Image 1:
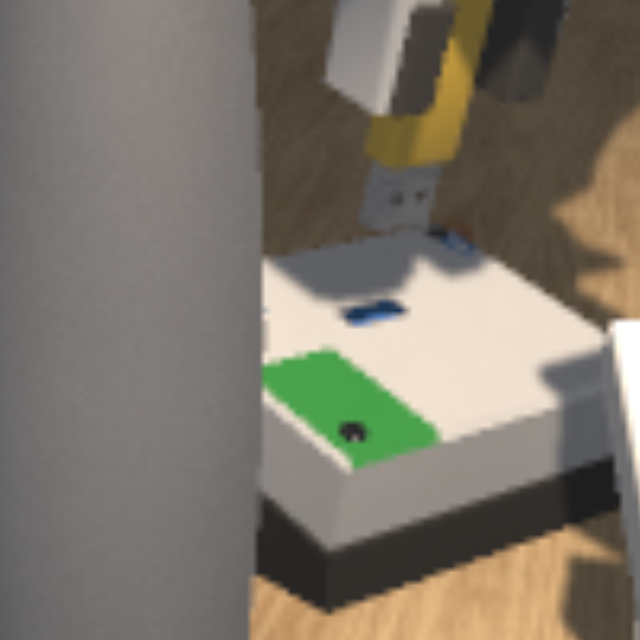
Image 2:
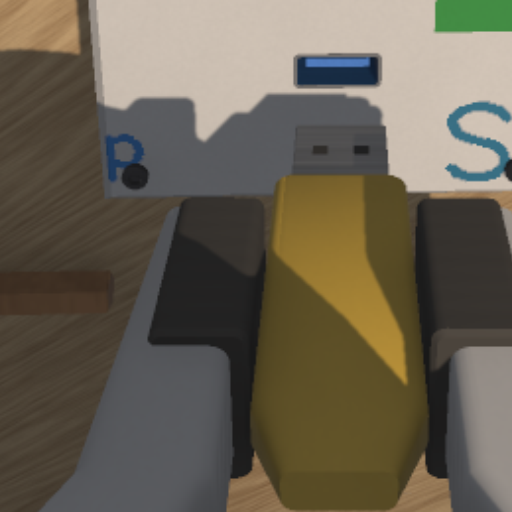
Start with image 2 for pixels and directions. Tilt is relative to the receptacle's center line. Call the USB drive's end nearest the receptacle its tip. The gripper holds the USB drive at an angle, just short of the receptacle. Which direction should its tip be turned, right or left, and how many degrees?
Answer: Left, 2 degrees
